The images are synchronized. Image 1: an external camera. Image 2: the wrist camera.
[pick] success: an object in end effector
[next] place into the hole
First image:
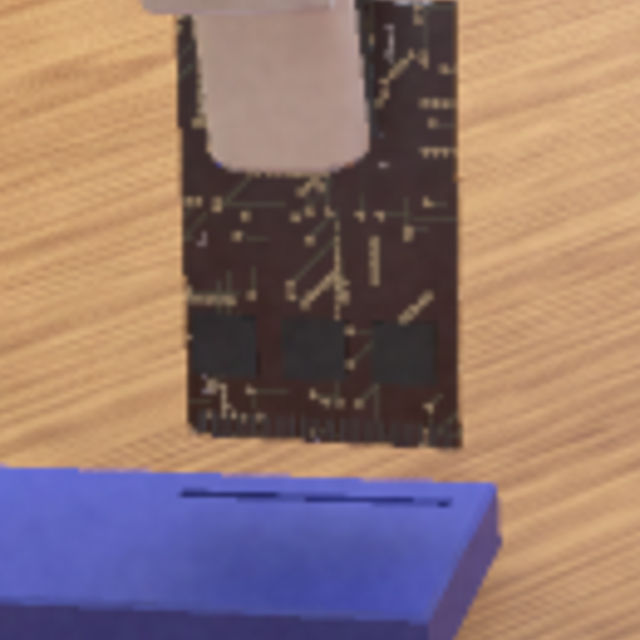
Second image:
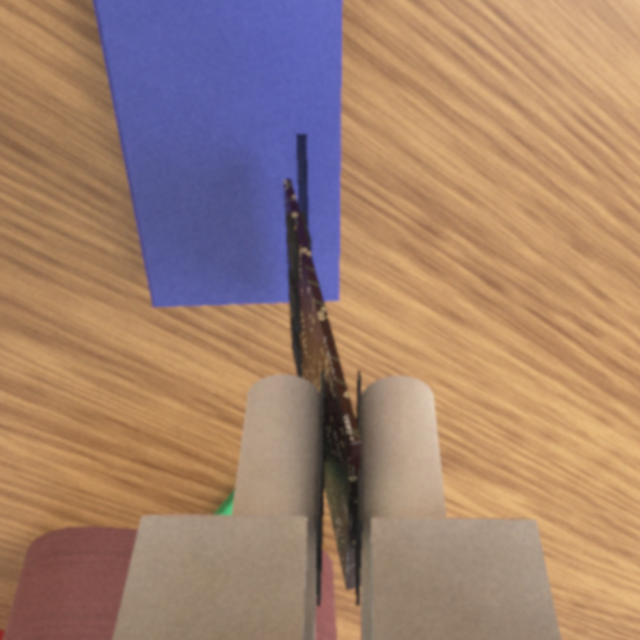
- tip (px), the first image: (324, 441)
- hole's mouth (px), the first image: (314, 498)
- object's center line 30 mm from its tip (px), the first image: (319, 248)
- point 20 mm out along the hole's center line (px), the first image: (303, 377)
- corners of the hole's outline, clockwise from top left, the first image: (182, 490), (452, 499), (449, 506), (178, 496)
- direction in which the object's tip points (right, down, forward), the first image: [0.02, 0.95, 0.33]
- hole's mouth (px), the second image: (303, 217)
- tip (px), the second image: (290, 258)
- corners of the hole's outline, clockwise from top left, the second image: (295, 134), (306, 133), (310, 288), (300, 288)
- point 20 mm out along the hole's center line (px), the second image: (305, 272)
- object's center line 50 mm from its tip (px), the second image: (332, 437)
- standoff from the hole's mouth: 11.0 mm
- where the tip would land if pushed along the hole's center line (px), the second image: (289, 229)
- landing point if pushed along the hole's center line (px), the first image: (329, 507)
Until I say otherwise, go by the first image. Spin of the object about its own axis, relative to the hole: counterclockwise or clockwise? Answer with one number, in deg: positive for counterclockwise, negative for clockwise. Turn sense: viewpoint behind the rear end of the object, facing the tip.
0
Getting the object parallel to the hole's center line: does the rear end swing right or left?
left
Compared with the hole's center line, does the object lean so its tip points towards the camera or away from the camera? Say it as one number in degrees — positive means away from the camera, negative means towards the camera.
-7
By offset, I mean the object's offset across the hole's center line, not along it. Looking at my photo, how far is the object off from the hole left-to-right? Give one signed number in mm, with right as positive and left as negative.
+2.2 mm
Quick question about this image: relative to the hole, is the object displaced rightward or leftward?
It's displaced rightward.
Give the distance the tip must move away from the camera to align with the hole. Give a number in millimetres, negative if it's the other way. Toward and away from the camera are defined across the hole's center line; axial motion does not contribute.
4.1
